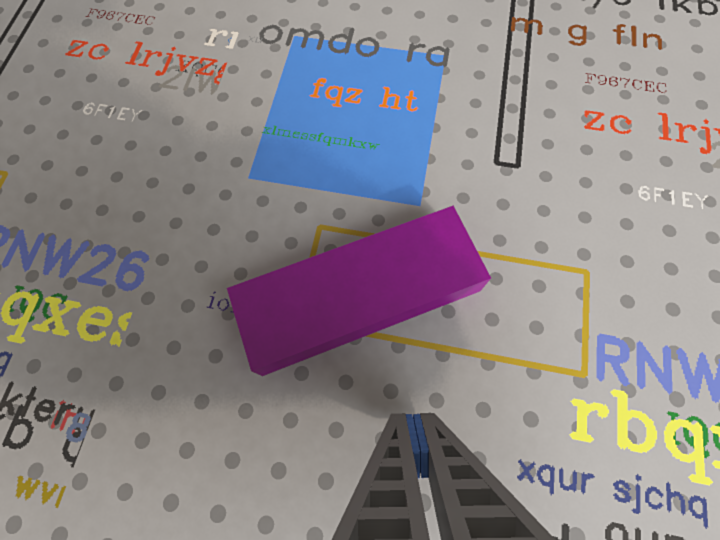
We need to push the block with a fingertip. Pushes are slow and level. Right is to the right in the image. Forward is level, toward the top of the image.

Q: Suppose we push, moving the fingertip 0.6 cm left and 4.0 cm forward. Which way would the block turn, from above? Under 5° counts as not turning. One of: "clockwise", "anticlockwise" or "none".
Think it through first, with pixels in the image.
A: The push goes from (412, 425) to (383, 267).
In the image, it goes mostly up.
The center of mass is at (359, 289).
The push's line passes right of the center of mass.
Pushing up, right of the center of mass, turns it counterclockwise.
Answer: anticlockwise

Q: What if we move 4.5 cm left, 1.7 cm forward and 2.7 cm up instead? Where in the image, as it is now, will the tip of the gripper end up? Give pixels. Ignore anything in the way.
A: (193, 332)

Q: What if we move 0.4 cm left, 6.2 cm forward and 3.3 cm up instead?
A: (394, 121)
